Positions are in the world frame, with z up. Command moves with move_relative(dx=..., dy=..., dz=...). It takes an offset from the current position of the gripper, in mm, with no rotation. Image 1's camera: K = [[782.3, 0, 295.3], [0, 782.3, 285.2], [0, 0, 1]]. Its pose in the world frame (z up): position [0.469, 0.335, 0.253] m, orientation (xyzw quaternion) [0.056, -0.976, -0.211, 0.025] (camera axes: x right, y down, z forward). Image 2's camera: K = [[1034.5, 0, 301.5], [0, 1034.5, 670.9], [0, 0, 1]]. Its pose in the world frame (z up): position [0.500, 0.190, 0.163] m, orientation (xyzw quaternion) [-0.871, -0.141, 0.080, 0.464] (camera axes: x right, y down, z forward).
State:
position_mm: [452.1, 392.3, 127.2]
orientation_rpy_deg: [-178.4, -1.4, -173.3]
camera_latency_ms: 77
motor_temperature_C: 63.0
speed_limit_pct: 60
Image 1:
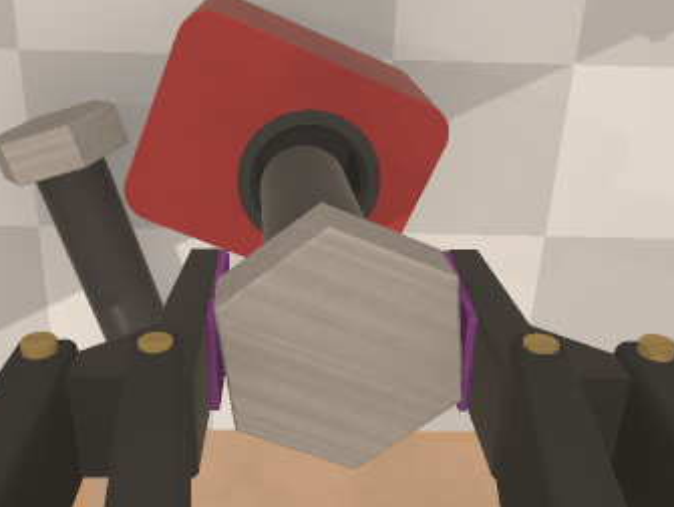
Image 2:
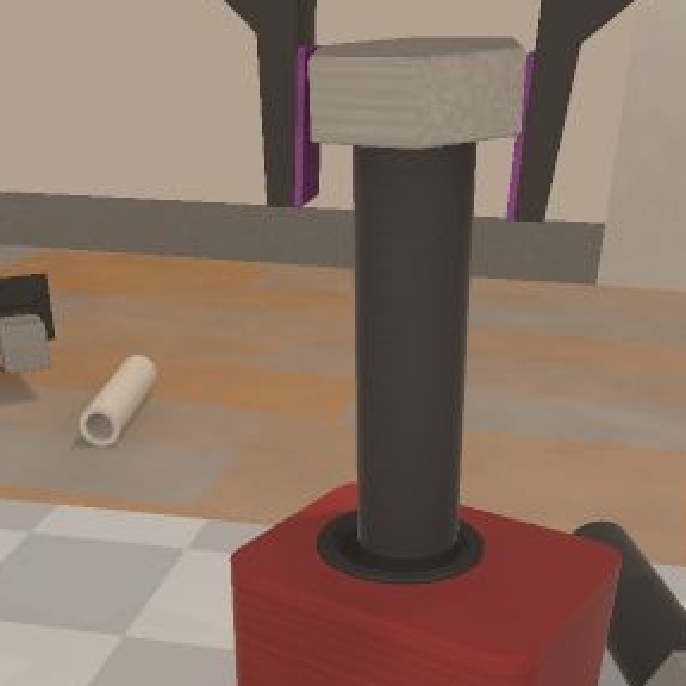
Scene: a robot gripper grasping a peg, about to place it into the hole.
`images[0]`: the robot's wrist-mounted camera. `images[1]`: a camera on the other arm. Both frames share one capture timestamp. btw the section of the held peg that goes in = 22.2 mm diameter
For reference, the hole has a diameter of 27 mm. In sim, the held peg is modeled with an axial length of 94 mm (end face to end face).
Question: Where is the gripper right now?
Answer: [452.1, 392.3, 127.2]

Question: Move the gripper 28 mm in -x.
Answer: move_relative(dx=-28.0, dy=0.0, dz=0.0)

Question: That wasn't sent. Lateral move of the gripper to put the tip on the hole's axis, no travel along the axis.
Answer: move_relative(dx=-1.3, dy=-1.2, dz=0.0)
